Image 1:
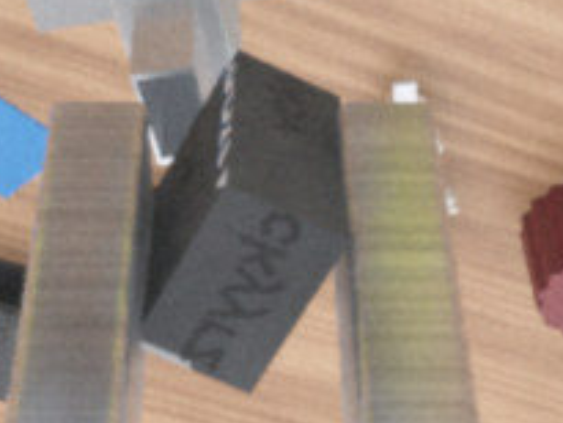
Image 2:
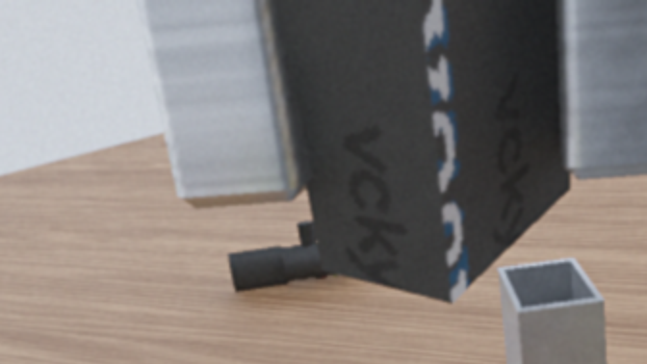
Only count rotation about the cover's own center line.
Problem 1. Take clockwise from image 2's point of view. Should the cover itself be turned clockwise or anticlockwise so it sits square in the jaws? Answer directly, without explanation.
anticlockwise
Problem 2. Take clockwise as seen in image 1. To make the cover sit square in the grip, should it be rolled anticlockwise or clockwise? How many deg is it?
anticlockwise, 27 degrees
